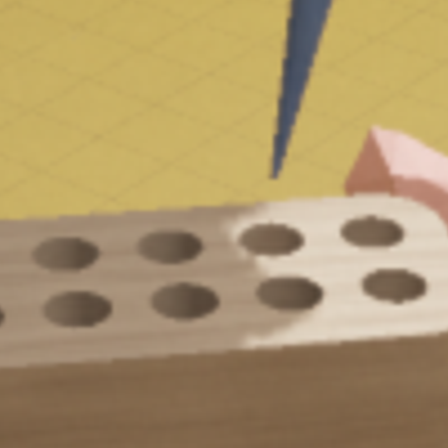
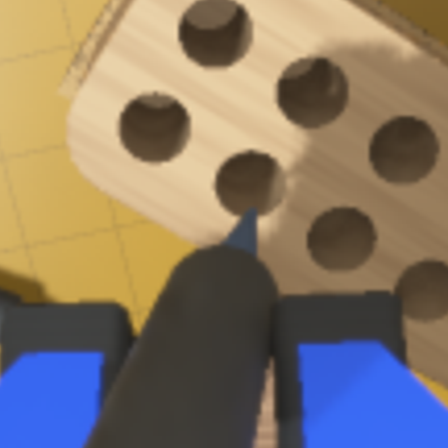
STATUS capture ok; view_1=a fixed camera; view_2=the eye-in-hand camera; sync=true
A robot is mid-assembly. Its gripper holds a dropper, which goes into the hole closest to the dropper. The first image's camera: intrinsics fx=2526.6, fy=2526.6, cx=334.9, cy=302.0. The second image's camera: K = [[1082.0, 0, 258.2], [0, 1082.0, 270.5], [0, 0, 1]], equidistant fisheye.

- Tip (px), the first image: [274, 177]
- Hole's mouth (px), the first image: [271, 239]
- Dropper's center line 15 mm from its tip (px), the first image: [294, 79]
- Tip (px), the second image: [251, 212]
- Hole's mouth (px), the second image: [250, 185]
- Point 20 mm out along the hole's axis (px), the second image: [262, 238]
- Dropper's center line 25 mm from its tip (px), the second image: [229, 276]
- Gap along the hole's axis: 10 mm
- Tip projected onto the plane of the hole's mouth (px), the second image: [246, 187]
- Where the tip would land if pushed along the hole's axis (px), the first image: [272, 237]
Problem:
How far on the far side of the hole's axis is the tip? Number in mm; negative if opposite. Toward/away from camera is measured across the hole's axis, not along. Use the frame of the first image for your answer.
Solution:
1
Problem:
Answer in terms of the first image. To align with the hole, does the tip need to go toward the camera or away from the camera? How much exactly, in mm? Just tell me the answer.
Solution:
1 mm toward
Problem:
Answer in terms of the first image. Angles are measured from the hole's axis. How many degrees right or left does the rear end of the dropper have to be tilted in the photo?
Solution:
9° left.
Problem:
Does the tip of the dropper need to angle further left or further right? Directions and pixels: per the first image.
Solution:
Further right
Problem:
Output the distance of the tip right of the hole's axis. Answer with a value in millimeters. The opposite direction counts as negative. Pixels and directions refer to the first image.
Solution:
0
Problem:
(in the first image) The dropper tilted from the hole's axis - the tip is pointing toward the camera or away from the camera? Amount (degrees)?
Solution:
3° toward
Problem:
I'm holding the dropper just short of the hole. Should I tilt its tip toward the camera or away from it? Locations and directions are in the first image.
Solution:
Away from the camera.
